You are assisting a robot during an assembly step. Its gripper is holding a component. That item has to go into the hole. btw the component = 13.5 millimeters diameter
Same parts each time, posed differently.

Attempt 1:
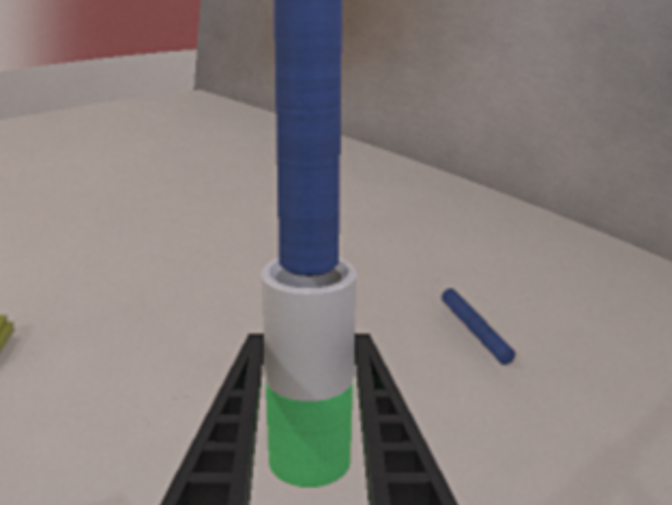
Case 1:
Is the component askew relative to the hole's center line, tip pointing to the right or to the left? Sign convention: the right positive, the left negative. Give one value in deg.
0.0
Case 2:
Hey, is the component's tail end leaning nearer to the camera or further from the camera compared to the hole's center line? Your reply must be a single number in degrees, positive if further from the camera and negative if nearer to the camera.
0.0
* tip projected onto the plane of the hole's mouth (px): (308, 270)

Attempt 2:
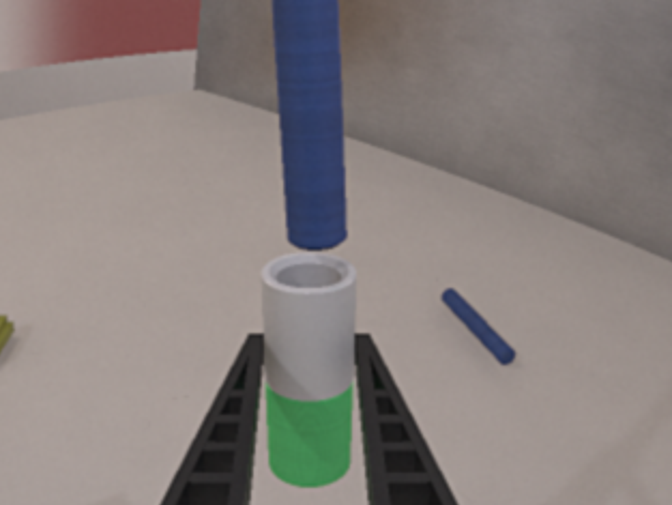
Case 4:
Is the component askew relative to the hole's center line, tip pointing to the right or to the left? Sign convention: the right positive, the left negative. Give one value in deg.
2.7
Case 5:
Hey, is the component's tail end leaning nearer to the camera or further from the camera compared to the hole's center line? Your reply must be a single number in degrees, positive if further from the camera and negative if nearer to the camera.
0.8
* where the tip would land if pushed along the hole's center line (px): (317, 265)

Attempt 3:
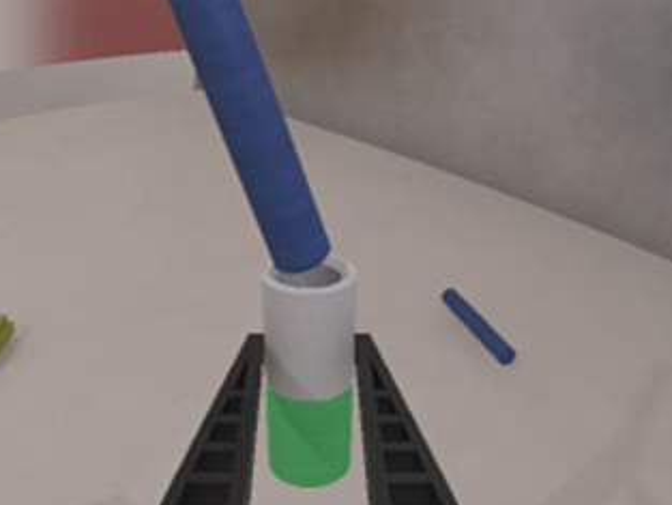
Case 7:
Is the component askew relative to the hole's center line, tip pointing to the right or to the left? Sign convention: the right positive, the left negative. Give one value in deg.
18.5
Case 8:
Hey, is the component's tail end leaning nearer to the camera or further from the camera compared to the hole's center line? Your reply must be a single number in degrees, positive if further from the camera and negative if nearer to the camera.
-2.6
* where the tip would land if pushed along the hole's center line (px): (304, 268)

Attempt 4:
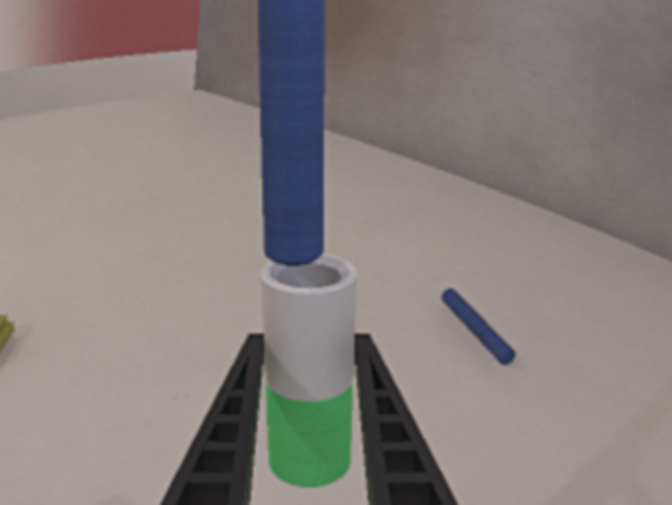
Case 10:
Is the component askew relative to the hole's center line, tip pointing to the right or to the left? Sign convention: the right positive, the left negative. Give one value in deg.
0.0
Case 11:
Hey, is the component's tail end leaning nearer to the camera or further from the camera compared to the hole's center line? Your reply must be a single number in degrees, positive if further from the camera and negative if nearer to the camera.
0.0
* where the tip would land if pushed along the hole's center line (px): (293, 266)

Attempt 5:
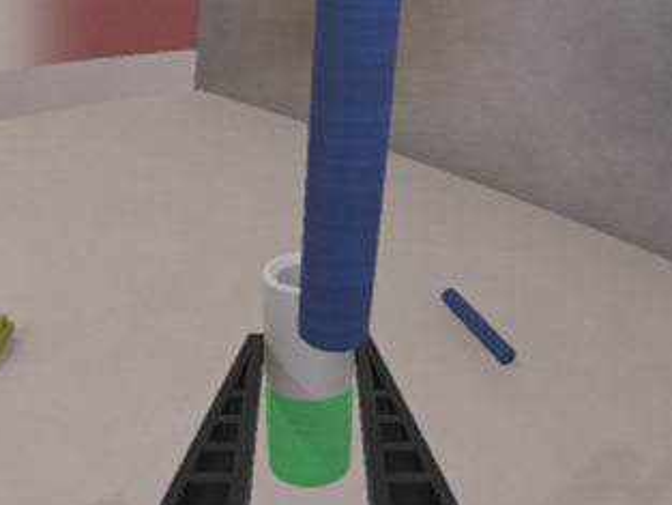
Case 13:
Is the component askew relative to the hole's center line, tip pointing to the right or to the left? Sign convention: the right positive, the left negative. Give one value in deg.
-3.3
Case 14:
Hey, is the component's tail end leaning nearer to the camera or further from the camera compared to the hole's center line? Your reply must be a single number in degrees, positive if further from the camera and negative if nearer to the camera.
-1.2
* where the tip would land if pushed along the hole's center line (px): (332, 339)

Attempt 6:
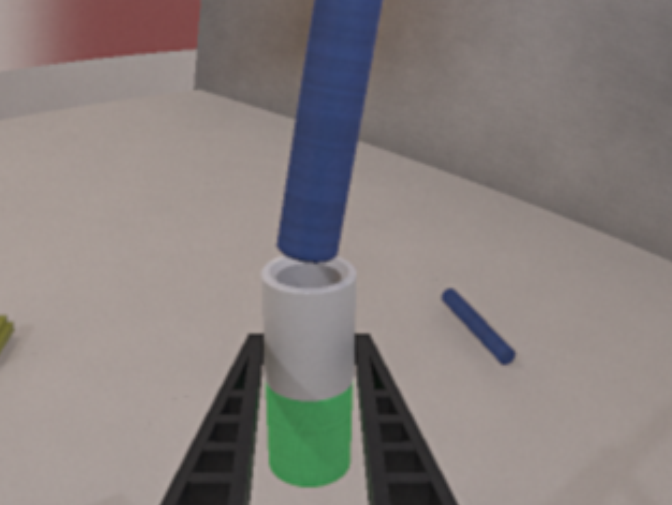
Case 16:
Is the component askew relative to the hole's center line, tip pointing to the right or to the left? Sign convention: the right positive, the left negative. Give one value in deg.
-9.1
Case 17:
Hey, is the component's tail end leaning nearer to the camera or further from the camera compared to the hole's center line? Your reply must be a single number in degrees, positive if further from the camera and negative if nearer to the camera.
5.1
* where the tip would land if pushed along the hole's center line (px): (306, 277)

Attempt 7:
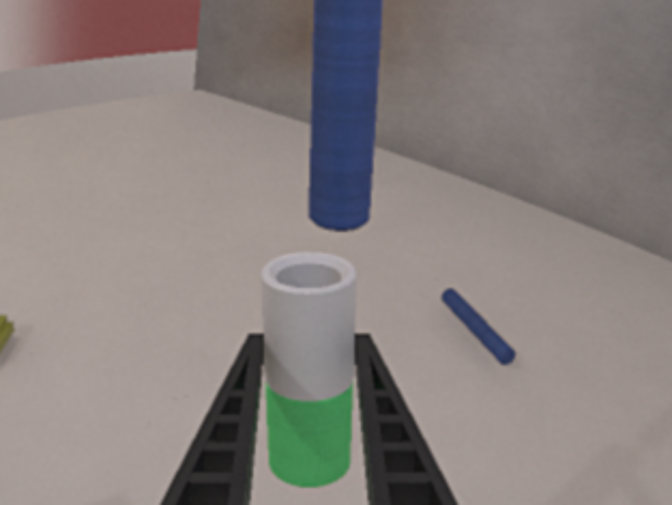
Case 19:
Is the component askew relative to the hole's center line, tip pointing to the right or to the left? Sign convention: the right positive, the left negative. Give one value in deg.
-1.7
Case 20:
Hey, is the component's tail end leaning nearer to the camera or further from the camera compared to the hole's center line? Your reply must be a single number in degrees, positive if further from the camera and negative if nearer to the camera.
-2.5
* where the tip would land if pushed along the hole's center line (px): (338, 269)

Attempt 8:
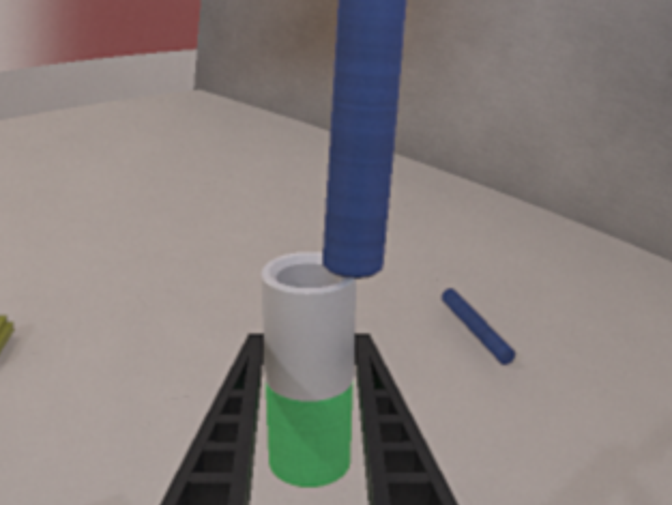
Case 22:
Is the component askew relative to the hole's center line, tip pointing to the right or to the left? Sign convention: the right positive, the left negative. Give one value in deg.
-3.1
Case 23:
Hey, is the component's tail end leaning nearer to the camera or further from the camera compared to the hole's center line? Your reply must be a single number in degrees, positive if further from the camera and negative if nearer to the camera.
3.7
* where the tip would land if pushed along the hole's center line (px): (352, 277)
